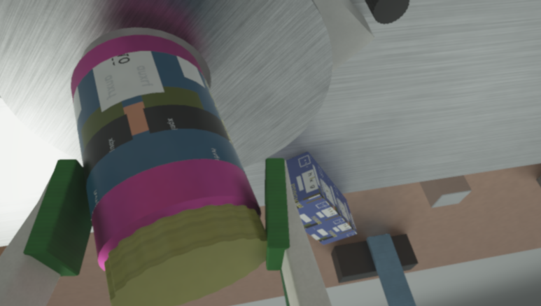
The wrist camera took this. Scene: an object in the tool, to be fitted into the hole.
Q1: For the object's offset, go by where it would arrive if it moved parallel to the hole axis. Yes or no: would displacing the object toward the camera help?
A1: No
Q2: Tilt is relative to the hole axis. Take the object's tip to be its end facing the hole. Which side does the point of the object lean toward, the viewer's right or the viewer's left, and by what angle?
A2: The viewer's left, 12°
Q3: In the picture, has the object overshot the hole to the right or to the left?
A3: It has overshot to the left.
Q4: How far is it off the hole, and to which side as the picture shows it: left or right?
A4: 4 mm to the left
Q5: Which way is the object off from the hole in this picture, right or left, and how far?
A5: Left, 4 mm
